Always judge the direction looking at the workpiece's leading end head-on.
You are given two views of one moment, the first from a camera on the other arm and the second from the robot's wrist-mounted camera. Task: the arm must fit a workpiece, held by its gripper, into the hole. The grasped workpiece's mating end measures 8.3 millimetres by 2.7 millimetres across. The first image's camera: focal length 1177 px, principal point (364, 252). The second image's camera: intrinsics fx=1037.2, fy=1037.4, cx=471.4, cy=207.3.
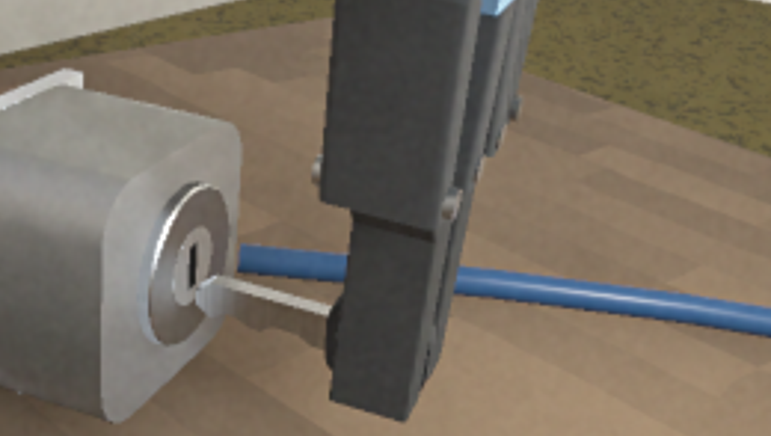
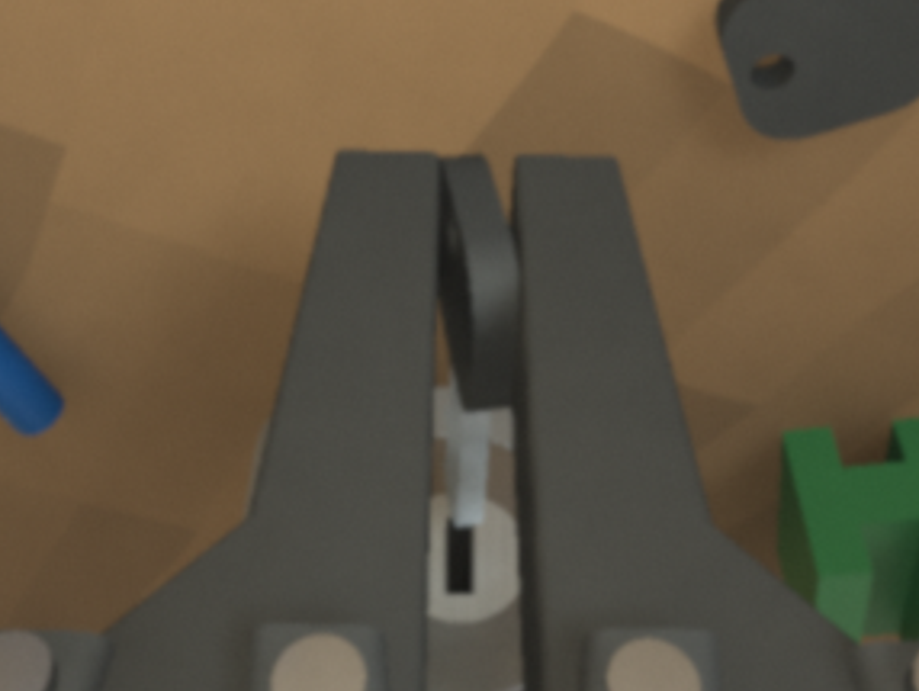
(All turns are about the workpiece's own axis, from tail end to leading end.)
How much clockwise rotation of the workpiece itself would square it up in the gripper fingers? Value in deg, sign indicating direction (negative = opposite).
-10.5

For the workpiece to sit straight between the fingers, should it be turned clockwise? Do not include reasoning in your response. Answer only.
no

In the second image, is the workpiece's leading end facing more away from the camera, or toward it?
away
